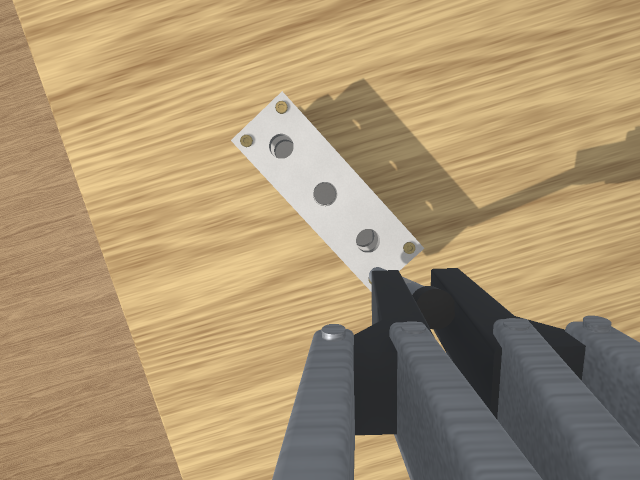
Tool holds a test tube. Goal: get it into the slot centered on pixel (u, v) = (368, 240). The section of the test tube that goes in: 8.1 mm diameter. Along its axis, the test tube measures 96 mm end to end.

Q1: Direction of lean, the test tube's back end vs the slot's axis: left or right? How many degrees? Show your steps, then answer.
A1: Tip at (377,275)
50 mm back along its center line: (398,287)
If it were straight, that would be at (396,303)
The difference has a component of 2.1 px right
At about 2.91 px/mm, that's 2.1 / 2.91 = 0.7 mm
Its back end leans asin(0.7 / 50) = 1° that way, so its tip points left
Final answer: Right, 1 deg
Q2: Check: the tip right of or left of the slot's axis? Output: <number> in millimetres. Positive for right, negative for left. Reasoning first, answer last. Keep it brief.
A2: Tip at (377,275), slot at (368,240)
Gap along the axis ≈ 19.1 mm
Pushed straight in, it lands at (372,268)
Its miss has a component of 4.7 px right
Scale that way ≈ 2.0 px/mm
Offset = 4.7 / 2.0 = 2.4 mm
Final answer: 2.4
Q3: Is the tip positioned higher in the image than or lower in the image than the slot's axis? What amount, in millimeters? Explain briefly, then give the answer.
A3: Tip at (377,275), slot at (368,240)
Gap along the axis ≈ 19.1 mm
Pushed straight in, it lands at (372,268)
Its miss has a component of 27.7 px down in the image
Scale that way ≈ 1.98 px/mm
Offset = 27.7 / 1.98 = 14.0 mm
Final answer: Lower, 14.0 mm
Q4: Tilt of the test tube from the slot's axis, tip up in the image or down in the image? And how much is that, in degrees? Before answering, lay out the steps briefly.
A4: Tip at (377,275)
50 mm back along its center line: (398,287)
If it were straight, that would be at (396,303)
The difference has a component of 15.2 px up in the image
At about 2.85 px/mm, that's 15.2 / 2.85 = 5.3 mm
Its back end leans asin(5.3 / 50) = 6° that way, so its tip points down in the image
Final answer: Down, 6 deg
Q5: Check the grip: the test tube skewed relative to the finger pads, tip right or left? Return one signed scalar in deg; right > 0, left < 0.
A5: -2
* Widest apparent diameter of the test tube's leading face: 16 px
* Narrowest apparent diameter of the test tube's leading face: 16 px
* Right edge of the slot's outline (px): (380,240)
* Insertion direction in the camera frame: [0.00, -0.11, 0.99]
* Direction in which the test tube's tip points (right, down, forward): [-0.01, 0.00, 1.00]
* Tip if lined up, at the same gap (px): (372,245)
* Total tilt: 6 deg
